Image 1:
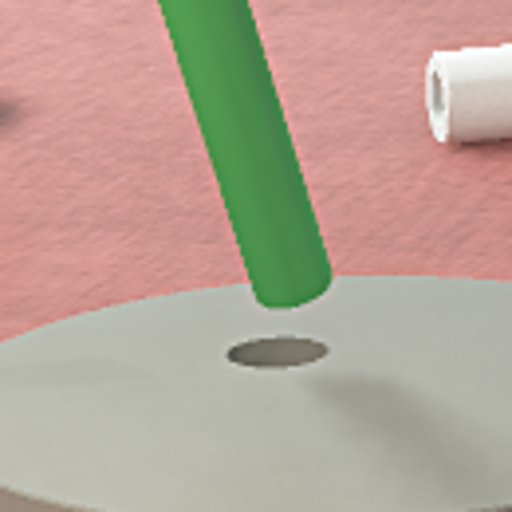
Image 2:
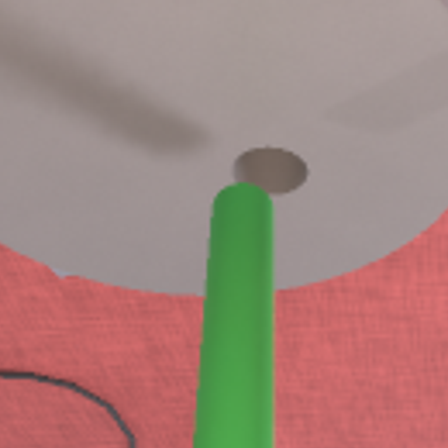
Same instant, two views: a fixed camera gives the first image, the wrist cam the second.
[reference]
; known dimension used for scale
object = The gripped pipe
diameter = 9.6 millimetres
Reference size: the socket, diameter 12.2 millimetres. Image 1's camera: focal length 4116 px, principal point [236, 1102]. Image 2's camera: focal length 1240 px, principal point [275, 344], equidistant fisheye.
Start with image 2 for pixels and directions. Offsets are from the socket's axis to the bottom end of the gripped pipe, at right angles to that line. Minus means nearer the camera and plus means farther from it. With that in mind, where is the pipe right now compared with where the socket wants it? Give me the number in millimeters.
-1.6 mm

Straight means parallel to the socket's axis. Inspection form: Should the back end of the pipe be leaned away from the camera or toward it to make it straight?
The back end should be leaned 22° away from the camera.

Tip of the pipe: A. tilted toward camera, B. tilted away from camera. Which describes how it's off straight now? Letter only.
B

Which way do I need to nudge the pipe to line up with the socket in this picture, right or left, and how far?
Right, 3.9 mm

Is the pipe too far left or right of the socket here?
left
